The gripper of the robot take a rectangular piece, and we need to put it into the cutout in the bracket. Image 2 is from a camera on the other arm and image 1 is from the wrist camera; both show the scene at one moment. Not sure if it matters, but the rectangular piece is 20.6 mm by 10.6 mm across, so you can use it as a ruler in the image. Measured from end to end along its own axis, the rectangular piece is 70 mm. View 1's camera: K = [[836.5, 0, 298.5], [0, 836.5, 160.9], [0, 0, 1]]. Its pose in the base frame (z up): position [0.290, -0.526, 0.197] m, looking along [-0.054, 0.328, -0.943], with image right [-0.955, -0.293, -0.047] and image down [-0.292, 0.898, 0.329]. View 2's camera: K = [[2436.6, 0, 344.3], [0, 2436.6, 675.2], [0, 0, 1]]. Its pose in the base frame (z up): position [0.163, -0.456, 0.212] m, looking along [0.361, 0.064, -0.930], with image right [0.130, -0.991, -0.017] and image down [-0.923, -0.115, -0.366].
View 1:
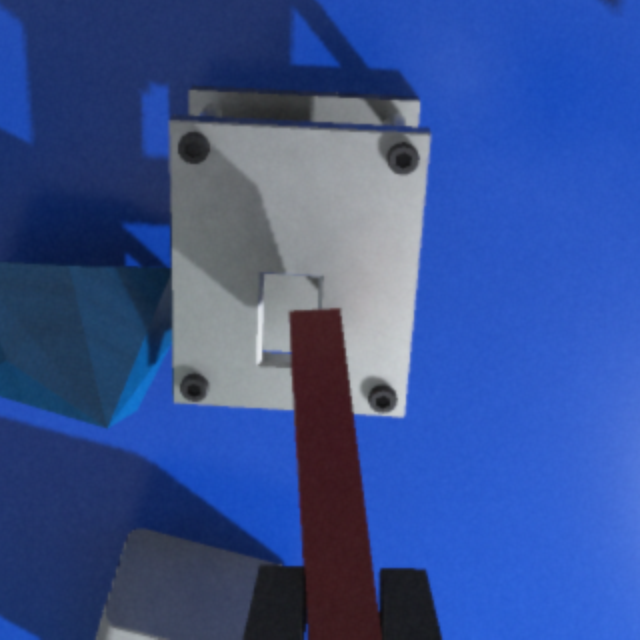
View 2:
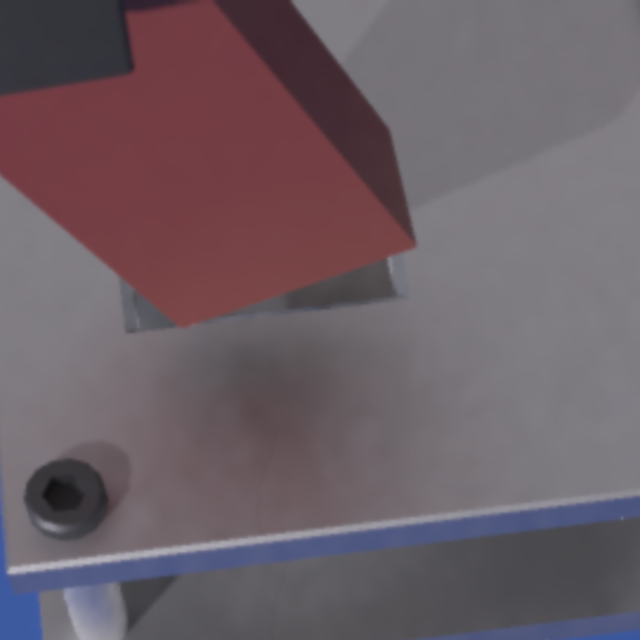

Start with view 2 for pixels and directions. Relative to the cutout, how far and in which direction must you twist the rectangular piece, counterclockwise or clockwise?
Twist it 3° clockwise.
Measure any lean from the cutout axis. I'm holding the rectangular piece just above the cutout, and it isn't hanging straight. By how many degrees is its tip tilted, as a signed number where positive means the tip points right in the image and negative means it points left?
19°
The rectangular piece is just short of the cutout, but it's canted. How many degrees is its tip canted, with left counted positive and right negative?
-19°
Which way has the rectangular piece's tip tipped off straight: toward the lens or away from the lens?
Away from the lens, by 8°.
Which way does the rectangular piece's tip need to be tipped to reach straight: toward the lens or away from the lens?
Toward the lens, by 8°.
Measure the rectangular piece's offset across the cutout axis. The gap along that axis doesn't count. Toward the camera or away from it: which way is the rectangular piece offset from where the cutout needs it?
Toward
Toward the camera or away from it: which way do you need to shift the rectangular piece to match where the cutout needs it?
Away
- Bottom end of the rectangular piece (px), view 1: (314, 337)
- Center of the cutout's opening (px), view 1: (289, 321)
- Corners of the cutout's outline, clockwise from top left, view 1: (263, 275), (319, 279), (314, 366), (261, 362)
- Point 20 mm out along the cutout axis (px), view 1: (283, 371)
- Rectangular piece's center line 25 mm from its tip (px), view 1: (324, 441)
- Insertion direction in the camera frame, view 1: [0.05, -0.33, 0.94]
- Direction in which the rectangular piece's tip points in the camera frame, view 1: [-0.06, -0.62, 0.78]
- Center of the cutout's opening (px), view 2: (258, 243)
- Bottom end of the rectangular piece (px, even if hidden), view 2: (290, 235)
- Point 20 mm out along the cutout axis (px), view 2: (245, 108)
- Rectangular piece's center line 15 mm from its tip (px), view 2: (221, 163)
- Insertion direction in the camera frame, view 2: [0.02, 0.37, 0.93]
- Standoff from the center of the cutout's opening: 10 mm
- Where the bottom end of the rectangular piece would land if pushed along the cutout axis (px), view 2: (294, 299)
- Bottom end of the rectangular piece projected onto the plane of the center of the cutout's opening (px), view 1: (316, 313)
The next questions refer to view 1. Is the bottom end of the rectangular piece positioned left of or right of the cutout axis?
Right
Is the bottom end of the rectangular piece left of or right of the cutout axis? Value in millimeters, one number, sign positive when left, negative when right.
-6
